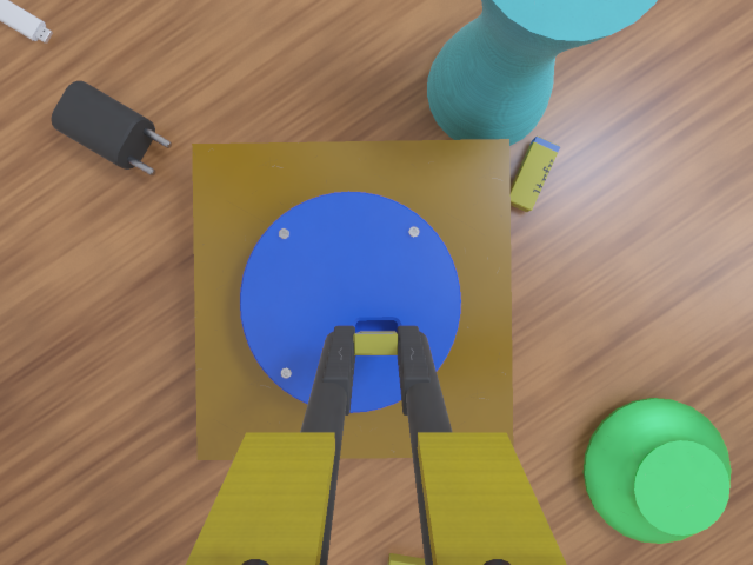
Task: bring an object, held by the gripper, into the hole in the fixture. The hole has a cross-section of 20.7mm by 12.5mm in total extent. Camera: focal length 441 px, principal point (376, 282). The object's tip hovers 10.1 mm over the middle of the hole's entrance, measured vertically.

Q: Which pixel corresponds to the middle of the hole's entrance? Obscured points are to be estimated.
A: (376, 333)

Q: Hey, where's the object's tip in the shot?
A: (378, 339)

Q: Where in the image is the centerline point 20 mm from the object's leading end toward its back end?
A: (377, 341)

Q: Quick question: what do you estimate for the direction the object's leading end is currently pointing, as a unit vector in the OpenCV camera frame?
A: [0.02, 0.09, 1.00]

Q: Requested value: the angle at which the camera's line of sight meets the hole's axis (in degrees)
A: 7

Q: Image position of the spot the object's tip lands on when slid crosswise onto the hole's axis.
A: (376, 336)

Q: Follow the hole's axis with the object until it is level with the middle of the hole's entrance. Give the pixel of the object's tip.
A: (378, 337)

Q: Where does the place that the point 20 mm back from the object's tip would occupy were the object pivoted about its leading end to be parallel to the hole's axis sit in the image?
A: (378, 346)

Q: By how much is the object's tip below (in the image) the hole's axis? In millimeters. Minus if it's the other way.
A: +1.6

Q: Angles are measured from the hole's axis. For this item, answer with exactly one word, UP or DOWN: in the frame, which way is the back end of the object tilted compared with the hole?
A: UP
